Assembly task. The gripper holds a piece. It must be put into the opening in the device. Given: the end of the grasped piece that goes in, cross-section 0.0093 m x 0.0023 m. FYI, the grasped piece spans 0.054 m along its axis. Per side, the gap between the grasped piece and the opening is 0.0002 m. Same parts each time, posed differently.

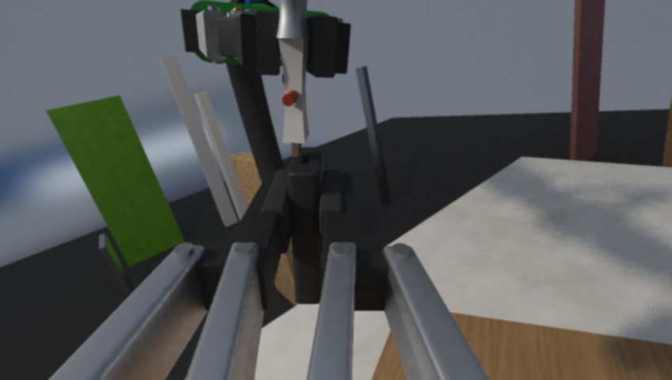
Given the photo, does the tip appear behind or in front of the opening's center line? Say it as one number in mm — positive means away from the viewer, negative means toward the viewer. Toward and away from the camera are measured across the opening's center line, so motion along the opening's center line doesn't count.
1
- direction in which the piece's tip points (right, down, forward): [-0.03, 0.92, 0.40]
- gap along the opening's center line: 2 mm

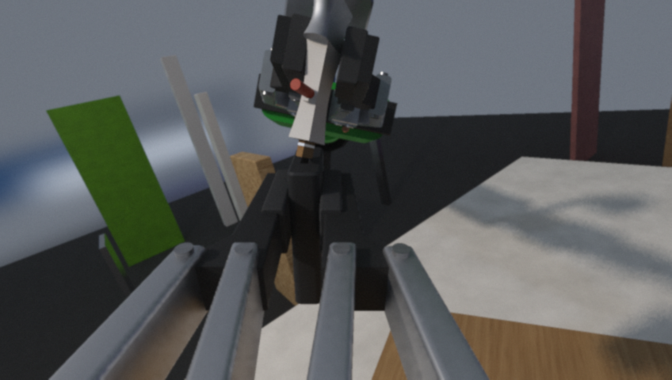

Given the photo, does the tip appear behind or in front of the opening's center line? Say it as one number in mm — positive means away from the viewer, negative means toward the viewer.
-4
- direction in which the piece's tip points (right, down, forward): [-0.20, 0.97, 0.10]
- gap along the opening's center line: 2 mm
